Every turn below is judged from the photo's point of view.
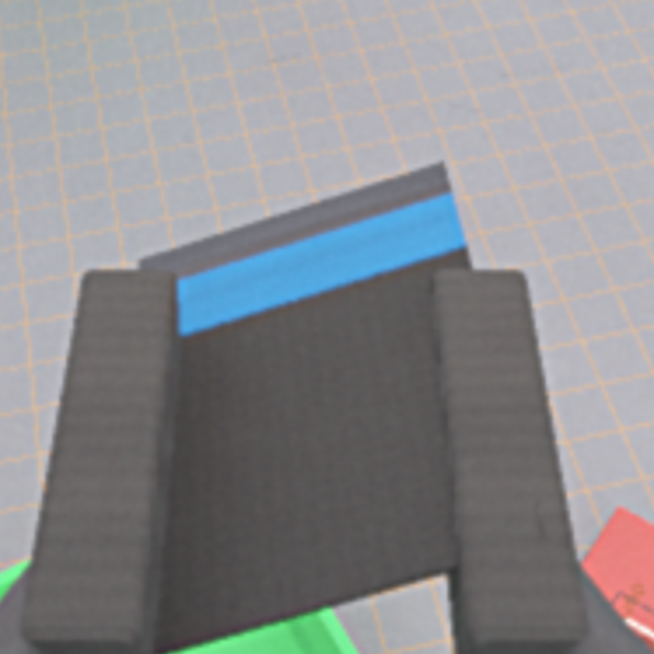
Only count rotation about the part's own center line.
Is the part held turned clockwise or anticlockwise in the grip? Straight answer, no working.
anticlockwise
